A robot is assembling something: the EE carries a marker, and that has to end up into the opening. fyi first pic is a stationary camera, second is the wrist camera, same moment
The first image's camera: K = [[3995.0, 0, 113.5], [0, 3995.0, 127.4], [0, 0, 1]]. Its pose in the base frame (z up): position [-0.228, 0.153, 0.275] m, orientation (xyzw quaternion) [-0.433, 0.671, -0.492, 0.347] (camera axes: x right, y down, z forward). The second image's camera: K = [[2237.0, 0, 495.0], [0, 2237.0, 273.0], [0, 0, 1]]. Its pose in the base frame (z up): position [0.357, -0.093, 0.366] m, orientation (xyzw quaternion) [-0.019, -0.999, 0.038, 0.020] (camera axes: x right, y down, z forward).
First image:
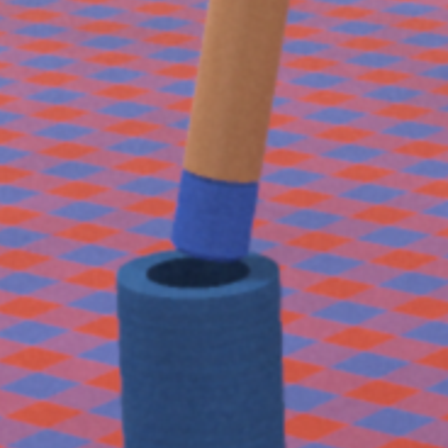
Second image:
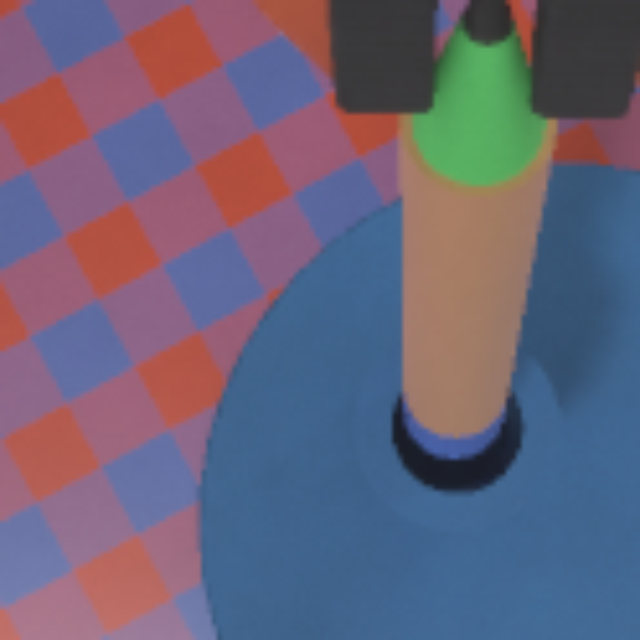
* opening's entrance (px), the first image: (198, 272)
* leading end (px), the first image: (208, 252)
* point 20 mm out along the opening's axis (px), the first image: (193, 156)
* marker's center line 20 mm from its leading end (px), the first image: (227, 135)
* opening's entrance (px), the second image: (457, 427)
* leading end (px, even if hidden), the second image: (453, 410)
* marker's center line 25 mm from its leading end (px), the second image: (457, 364)
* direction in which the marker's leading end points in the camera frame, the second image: [-0.04, 0.28, 0.96]
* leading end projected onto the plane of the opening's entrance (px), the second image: (453, 410)
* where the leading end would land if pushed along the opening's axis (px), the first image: (209, 269)
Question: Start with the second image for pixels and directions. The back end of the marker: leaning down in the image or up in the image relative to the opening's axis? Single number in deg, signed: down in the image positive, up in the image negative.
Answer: -12
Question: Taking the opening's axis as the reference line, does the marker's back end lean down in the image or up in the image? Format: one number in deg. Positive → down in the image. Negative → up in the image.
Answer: -12
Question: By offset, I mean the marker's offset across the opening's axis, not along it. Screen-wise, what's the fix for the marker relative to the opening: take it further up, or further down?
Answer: Take it further down on the screen.
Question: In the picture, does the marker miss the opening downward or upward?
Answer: It misses upward in the picture.
